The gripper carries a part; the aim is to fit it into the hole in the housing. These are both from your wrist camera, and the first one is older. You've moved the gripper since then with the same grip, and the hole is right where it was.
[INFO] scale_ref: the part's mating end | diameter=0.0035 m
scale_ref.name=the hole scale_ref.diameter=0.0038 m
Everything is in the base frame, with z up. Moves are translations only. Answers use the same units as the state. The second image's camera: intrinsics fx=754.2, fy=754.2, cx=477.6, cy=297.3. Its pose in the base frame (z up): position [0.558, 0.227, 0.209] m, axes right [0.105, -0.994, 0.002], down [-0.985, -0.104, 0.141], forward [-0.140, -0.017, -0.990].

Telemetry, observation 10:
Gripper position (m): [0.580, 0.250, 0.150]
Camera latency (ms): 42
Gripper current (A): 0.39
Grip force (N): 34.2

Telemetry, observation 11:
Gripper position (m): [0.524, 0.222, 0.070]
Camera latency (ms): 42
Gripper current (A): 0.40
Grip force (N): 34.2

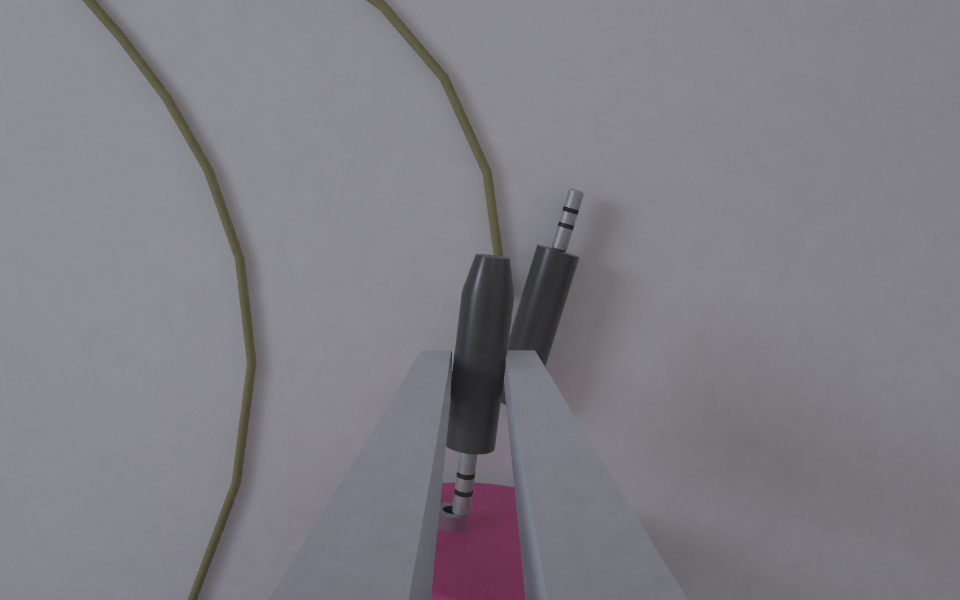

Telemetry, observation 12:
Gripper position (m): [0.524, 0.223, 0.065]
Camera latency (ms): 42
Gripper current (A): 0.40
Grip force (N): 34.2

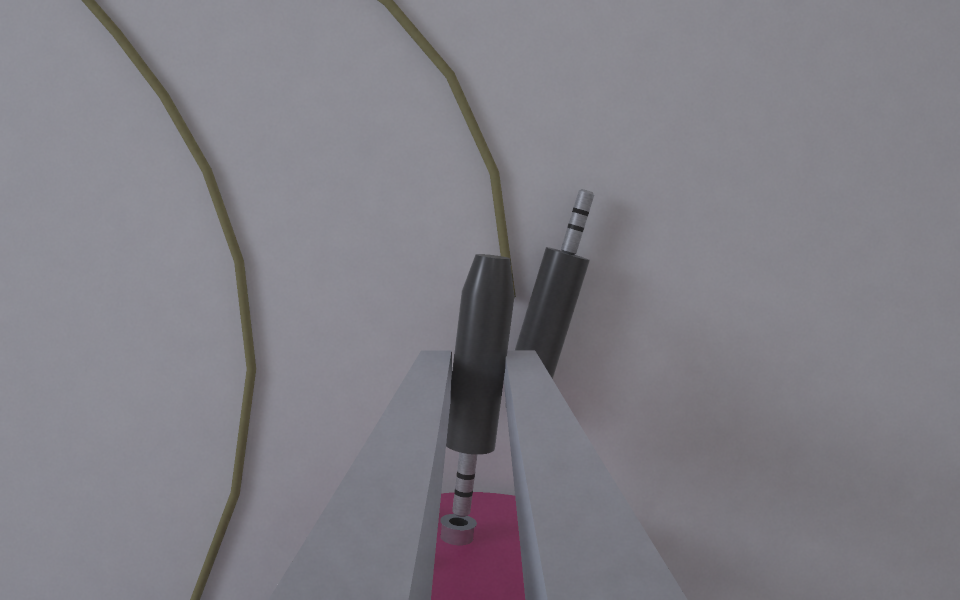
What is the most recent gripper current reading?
0.40 A
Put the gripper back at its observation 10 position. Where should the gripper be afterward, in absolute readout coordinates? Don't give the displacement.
[0.580, 0.250, 0.150]
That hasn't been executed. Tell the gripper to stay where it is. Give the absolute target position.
[0.524, 0.223, 0.065]
